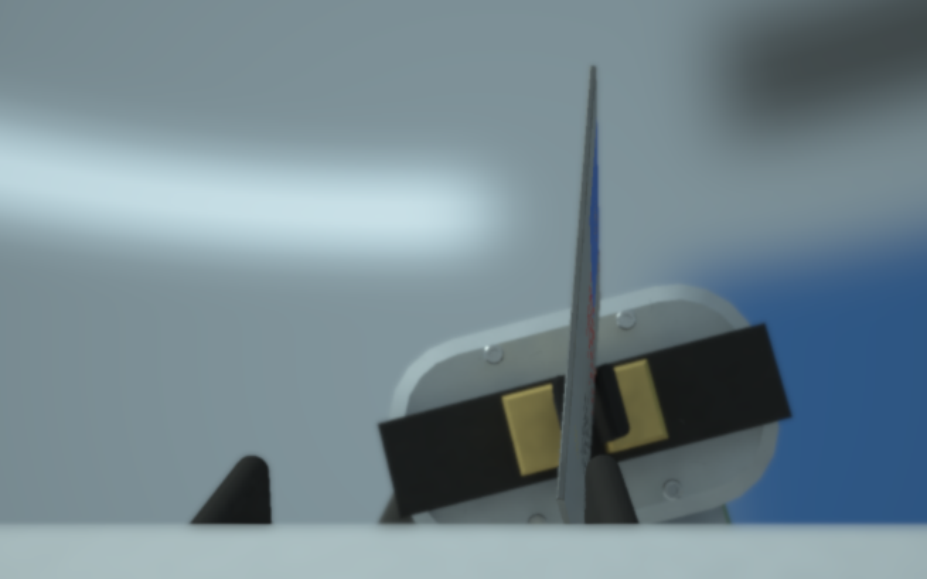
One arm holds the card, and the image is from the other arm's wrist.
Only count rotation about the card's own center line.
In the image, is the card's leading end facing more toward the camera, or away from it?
toward
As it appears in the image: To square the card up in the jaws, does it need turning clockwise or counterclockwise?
counterclockwise
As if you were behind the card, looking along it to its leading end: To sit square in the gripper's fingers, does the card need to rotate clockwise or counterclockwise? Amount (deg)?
19° clockwise
